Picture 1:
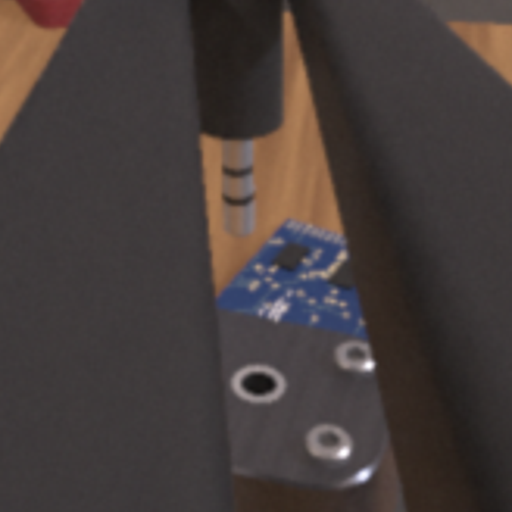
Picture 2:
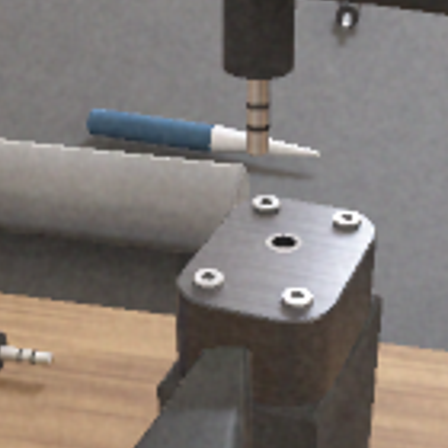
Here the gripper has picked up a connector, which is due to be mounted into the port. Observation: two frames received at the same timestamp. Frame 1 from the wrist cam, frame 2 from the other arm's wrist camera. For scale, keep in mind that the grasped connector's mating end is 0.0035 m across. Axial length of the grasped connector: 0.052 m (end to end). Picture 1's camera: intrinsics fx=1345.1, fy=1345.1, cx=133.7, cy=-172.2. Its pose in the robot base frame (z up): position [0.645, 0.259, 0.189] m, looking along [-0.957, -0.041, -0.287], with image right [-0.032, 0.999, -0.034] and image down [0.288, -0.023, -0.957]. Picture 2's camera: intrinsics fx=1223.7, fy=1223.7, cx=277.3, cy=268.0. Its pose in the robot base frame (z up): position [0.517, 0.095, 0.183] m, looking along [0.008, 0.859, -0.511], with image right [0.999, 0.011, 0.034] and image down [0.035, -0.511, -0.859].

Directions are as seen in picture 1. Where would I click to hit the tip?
(238, 231)

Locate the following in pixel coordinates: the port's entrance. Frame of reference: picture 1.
(258, 383)

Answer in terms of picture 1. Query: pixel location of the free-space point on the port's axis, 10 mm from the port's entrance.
(258, 307)

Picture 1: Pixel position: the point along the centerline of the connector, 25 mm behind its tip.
(234, 23)

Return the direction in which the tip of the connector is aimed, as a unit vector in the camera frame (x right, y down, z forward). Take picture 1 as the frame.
[0.04, 0.96, 0.27]

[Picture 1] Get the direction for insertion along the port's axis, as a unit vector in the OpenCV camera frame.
[0.03, 0.96, 0.29]

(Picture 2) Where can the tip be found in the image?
(257, 153)

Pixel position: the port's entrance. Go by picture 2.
(284, 242)

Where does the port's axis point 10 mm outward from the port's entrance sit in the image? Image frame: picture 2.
(286, 186)

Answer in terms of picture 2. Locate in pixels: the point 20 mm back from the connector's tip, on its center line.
(258, 26)

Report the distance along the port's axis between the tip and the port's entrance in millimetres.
16.5 mm

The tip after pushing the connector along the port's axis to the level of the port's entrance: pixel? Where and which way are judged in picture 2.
(255, 247)

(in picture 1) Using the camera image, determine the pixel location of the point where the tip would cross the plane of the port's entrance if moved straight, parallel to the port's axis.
(240, 356)

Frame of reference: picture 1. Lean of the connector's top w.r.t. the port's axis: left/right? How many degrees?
0 degrees

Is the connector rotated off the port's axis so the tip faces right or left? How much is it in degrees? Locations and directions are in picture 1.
0 degrees

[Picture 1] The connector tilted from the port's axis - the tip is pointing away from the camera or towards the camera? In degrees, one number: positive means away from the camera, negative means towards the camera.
-1

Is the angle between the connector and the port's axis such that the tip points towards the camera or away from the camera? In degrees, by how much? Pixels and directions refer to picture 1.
towards, 1 degree

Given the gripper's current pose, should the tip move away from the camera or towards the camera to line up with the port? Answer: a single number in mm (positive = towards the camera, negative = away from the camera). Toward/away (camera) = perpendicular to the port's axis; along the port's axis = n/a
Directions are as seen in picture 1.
4.5

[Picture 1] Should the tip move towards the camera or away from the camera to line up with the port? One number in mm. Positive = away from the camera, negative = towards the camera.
-4.5
